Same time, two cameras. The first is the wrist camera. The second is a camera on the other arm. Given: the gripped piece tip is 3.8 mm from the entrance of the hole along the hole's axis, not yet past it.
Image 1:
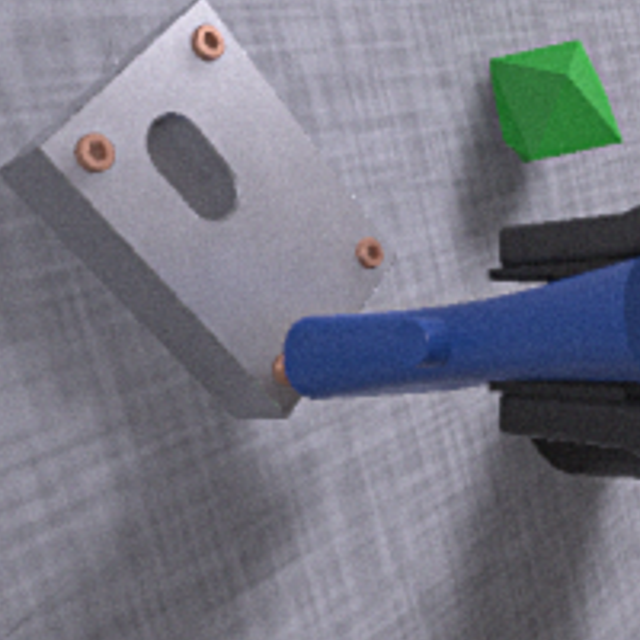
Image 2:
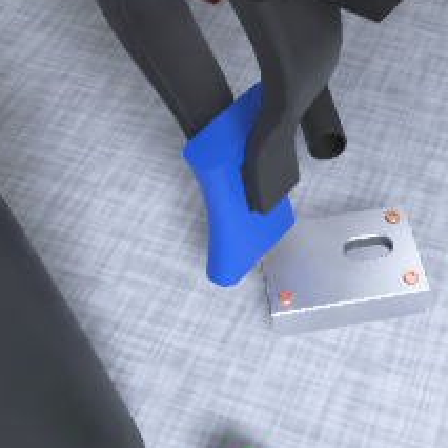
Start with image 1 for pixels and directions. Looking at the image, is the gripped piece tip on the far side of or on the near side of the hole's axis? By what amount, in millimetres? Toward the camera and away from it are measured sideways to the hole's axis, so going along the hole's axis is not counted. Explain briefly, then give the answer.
Image 1: tip at (360, 358), hole at (195, 168)
Image 2: tip at (252, 254), hole at (368, 247)
Let g be the gap along the axis, d the offset away from image 1's camera, and s the offset downward in image 1
s ≈ 33.9 mm
In image 1 it looks 12.1 mm out along the axis: 0.57 g + 0.8 d - 0.19 s = 12.1
In image 2 it looks -4.7 mm out along the axis: 0.6 g - 0.76 d + 0.25 s = -4.7
Solving: g = 3.9 mm, d = 20.4 mm
=> far side, 20.4 mm
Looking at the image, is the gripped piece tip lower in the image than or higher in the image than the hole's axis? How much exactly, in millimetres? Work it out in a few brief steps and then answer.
Tip at (360, 358), hole at (195, 168)
Gap along the axis ≈ 3.8 mm
Pushed straight in, it lands at (345, 359)
Its miss has a component of 217.9 px toward the bottom of the picture
Scale that way ≈ 6.43 px/mm
Offset = 217.9 / 6.43 = 33.9 mm
=> lower, 33.9 mm
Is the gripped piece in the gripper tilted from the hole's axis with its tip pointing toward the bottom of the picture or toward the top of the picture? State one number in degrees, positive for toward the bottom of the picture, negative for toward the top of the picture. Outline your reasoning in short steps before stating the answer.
Tip at (360, 358)
30 mm back along its center line: (506, 342)
If it were straight, that would be at (509, 347)
The difference has a component of 5.3 px toward the top of the picture
At about 7.35 px/mm, that's 5.3 / 7.35 = 0.7 mm
Its rear end leans asin(0.7 / 30) = 1° that way, so its tip points toward the bottom of the picture
=> 1
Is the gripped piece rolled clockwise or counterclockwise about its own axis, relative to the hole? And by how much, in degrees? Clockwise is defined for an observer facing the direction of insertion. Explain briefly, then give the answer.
Across its tip, its midline runs from (359, 335) to (361, 381)
Matched to the hole, that would run from (371, 341) to (349, 375)
So it's rolled about 44° counterclockwise
=> counterclockwise, 44°
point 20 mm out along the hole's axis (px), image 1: (276, 134)
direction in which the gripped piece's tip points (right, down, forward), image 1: [-0.62, 0.09, 0.78]
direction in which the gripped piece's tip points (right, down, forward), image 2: [-0.08, 0.52, 0.85]
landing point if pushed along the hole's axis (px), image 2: (253, 261)
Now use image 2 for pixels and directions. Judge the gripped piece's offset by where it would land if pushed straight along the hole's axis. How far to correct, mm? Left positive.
-39.4 mm
